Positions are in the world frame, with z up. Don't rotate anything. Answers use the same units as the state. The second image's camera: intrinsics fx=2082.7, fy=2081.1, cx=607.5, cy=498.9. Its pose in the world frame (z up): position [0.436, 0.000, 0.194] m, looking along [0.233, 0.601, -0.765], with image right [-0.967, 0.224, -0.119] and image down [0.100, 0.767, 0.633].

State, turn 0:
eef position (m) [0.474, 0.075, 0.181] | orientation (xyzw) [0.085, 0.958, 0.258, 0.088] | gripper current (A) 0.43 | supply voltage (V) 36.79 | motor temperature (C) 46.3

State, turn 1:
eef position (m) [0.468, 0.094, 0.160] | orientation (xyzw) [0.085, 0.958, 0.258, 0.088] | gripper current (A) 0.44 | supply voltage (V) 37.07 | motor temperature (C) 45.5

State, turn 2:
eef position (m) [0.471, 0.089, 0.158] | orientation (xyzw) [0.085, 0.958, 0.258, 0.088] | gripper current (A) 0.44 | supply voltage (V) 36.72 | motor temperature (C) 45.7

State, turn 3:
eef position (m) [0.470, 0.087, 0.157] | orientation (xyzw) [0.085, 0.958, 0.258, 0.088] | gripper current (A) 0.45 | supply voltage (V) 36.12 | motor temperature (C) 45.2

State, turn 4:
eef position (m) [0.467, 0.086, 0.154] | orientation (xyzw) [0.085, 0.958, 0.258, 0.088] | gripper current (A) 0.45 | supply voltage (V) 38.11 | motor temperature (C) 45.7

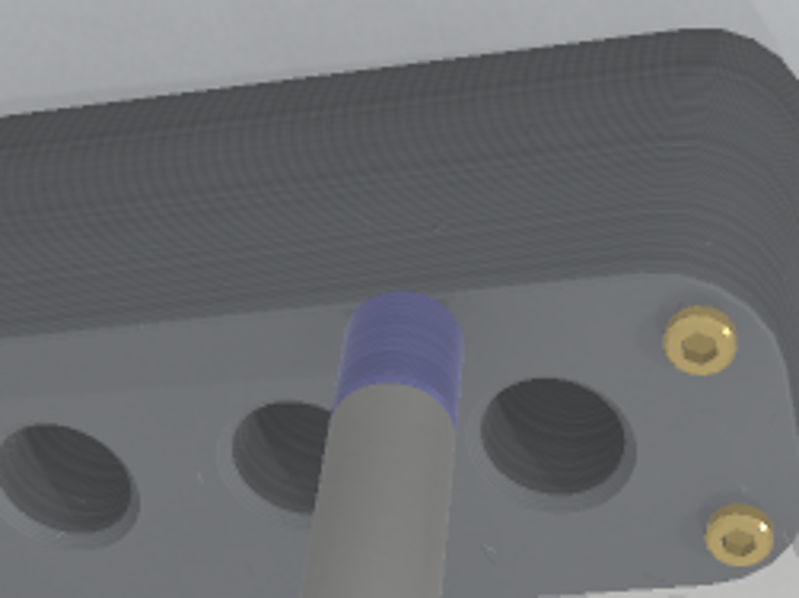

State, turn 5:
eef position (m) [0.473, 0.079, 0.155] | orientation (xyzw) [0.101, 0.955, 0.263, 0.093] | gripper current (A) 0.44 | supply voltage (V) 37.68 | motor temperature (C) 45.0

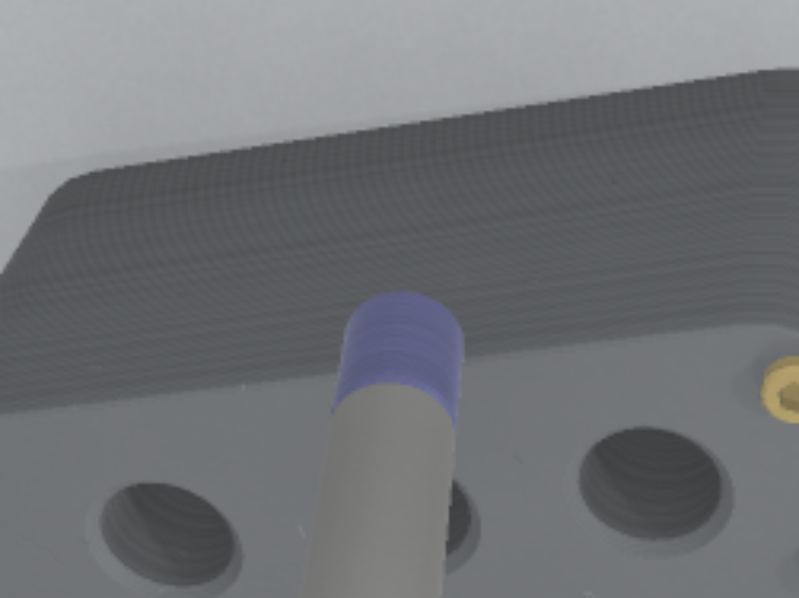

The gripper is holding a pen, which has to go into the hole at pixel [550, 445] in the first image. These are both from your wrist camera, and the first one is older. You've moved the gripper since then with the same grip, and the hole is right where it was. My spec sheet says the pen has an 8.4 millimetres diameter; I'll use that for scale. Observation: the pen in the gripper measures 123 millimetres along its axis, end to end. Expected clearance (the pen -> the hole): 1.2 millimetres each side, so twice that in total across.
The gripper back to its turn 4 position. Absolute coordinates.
[0.467, 0.086, 0.154]
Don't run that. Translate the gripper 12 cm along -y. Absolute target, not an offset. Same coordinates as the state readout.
[0.473, -0.041, 0.155]
